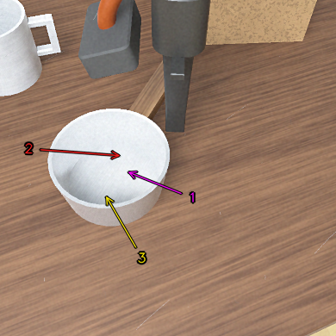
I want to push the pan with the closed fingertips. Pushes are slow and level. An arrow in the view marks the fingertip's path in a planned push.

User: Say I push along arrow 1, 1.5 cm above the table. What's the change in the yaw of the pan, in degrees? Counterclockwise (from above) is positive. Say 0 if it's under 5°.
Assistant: 0
